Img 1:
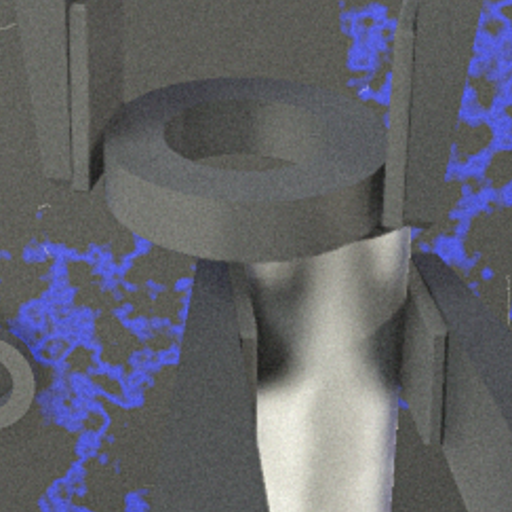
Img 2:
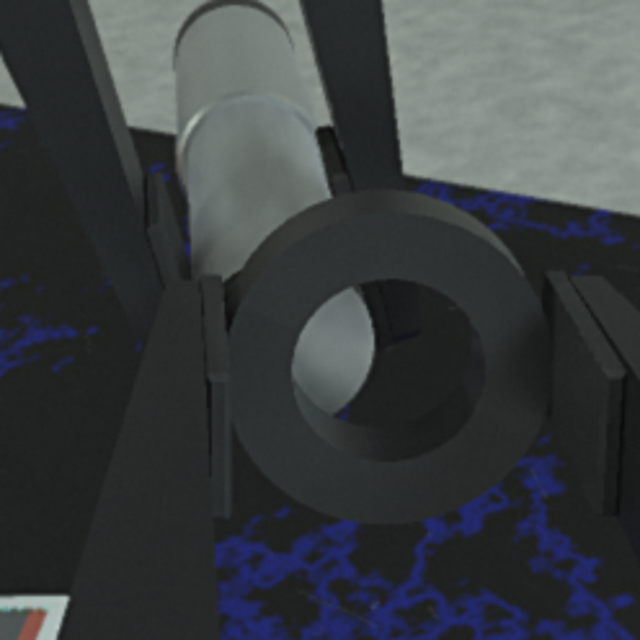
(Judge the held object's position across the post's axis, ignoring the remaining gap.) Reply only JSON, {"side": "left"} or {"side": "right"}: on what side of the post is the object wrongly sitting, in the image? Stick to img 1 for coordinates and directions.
{"side": "left"}

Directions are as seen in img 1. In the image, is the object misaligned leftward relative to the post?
Yes

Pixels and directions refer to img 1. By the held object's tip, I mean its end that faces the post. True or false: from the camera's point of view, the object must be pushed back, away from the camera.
False

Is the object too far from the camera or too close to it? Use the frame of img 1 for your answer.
Too far from the camera, by 0.9 mm.

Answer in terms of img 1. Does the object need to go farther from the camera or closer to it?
Closer to the camera, by 0.9 mm.
